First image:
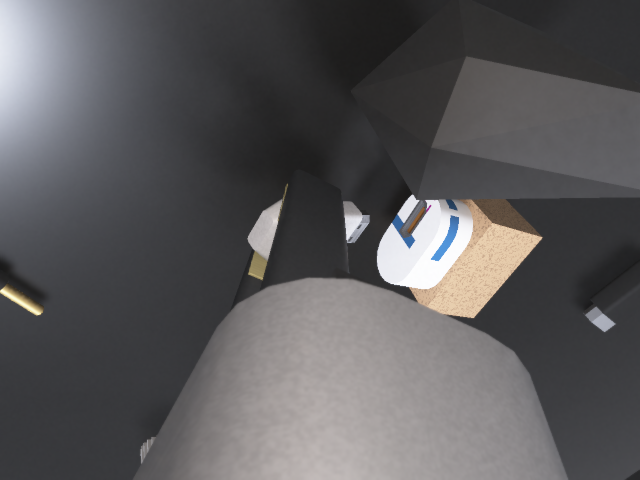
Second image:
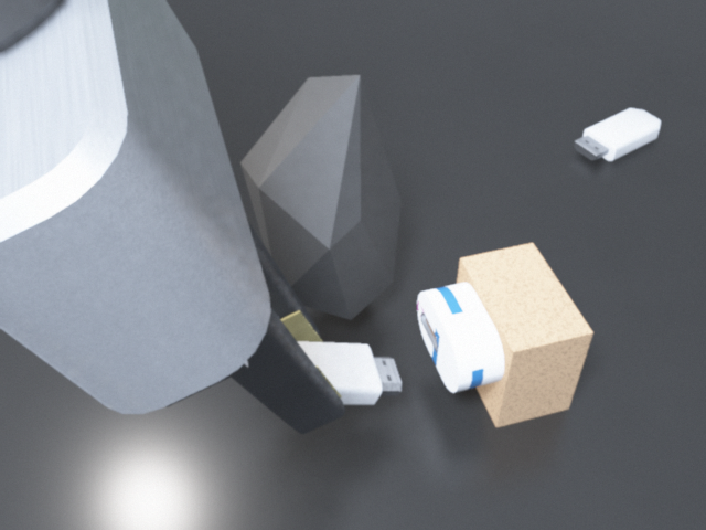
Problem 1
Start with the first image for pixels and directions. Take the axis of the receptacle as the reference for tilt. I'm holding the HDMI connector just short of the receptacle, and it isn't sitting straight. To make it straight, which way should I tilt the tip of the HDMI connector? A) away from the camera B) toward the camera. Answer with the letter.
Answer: B

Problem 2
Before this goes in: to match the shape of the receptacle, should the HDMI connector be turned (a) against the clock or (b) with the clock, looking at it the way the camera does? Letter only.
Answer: a

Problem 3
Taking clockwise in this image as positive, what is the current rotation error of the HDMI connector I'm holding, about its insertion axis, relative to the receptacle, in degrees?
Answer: +3°

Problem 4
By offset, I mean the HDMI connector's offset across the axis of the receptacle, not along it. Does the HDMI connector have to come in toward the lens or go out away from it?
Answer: in

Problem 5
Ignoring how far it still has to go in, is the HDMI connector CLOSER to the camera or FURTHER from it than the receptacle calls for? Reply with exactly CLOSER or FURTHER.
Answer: FURTHER

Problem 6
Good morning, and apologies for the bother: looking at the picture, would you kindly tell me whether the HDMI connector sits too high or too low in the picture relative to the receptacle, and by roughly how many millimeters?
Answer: Too low, by 7.9 mm

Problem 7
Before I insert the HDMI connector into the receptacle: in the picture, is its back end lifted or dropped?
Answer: Dropped

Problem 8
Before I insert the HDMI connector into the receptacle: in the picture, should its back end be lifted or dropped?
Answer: Lifted
